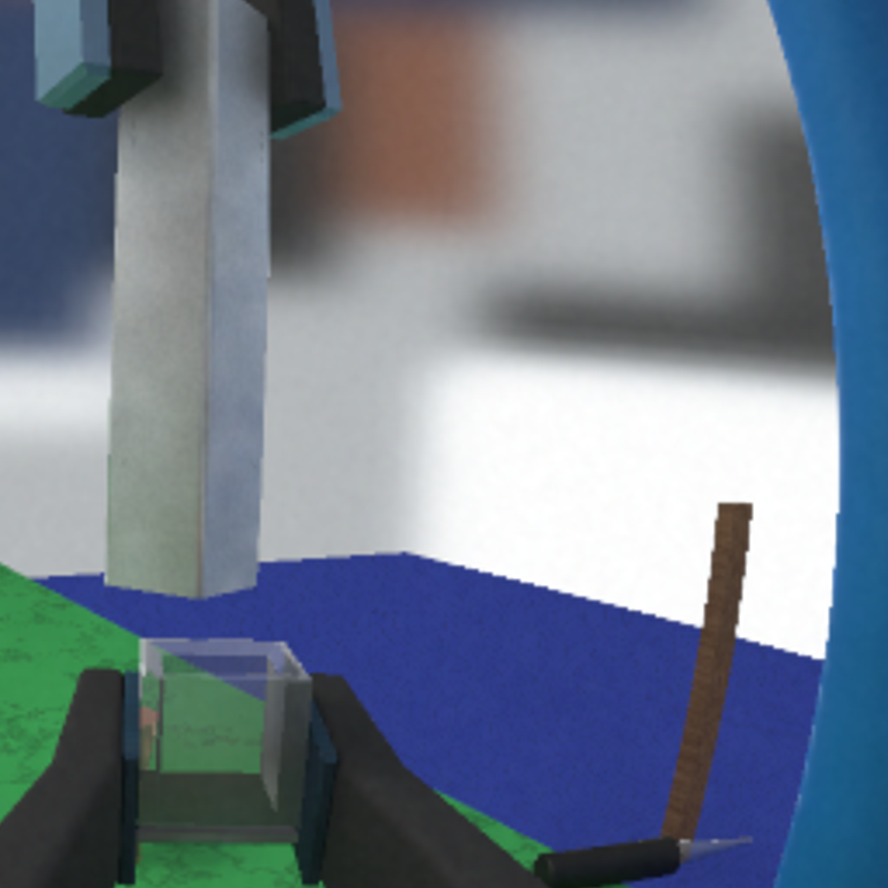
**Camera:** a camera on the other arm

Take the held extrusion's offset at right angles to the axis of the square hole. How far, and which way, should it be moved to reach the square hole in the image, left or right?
5.6 mm right

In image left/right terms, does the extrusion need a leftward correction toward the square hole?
No

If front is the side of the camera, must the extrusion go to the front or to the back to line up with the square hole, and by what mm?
To the back, 6.0 mm.
